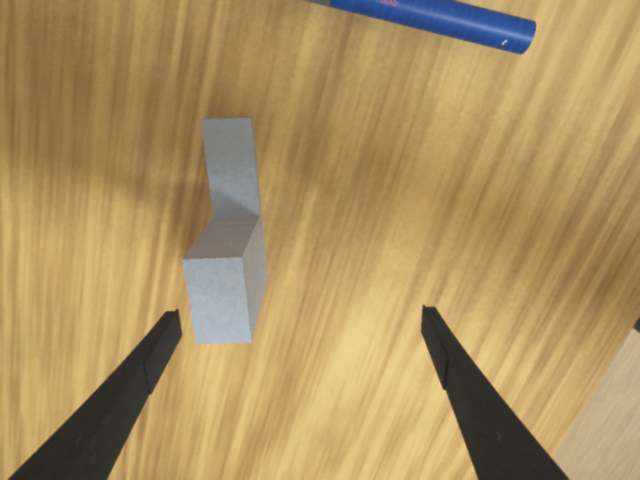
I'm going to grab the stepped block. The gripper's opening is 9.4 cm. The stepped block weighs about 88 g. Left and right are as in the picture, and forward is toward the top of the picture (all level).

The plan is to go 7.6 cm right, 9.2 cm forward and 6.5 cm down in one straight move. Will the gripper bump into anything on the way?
No
